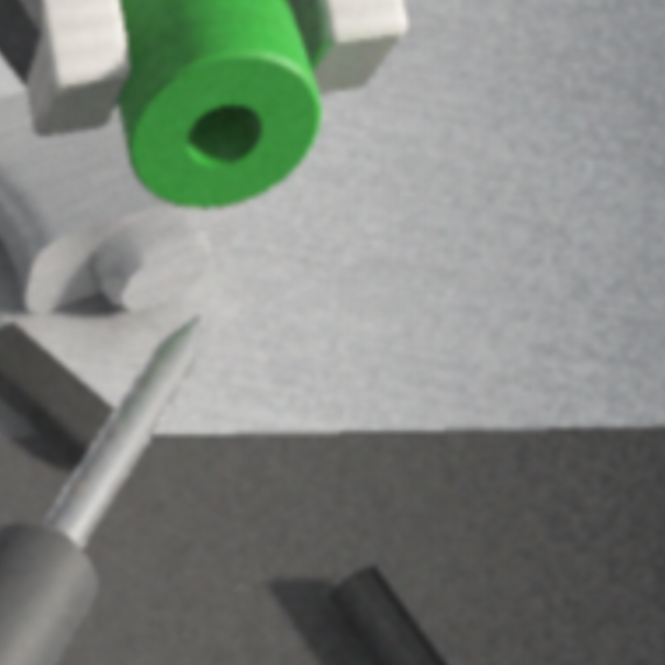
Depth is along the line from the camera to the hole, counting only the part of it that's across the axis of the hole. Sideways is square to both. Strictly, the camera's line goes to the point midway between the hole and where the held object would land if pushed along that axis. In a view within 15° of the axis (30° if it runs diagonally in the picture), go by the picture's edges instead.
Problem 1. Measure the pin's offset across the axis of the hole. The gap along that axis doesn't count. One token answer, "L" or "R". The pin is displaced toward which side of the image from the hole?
L
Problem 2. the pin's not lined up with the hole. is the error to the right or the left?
to the left
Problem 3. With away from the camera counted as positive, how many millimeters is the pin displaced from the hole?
5.0 mm
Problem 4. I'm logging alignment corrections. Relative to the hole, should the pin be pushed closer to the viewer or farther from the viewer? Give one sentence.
It should be pushed closer to the viewer.
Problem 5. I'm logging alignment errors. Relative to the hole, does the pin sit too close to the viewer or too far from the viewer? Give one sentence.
It sits too far from the viewer.
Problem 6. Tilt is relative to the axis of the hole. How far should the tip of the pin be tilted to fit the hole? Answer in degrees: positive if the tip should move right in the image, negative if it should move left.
-29°
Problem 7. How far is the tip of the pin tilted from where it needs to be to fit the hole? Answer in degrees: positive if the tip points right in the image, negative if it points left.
+29°
